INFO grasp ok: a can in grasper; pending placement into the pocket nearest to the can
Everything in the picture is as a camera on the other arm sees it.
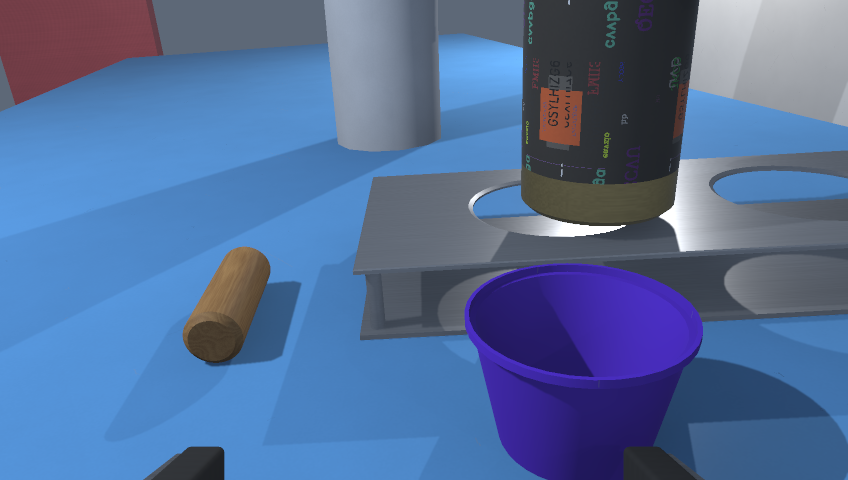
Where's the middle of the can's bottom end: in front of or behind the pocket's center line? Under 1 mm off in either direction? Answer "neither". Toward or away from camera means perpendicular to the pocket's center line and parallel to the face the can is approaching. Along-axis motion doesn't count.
In front
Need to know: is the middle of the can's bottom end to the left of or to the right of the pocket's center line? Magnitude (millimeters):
Right, 14 mm
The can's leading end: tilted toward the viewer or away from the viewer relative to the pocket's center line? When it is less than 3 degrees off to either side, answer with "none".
none
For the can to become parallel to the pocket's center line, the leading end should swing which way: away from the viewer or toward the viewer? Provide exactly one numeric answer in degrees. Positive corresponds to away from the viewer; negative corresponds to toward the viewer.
-1
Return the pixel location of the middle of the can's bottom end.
x=595, y=200
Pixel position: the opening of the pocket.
x=554, y=203
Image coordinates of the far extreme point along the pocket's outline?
x=557, y=179
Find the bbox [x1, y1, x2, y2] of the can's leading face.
[526, 179, 667, 226]
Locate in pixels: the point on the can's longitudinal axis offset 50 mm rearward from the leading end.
x=605, y=52
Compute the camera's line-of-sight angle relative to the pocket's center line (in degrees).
70 degrees
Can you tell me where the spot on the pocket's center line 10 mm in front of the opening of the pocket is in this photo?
x=554, y=177
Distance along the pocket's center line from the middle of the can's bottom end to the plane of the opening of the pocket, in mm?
5 mm
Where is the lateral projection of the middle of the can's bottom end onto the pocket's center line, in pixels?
x=554, y=190
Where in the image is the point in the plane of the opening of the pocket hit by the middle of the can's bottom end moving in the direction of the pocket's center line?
x=594, y=214
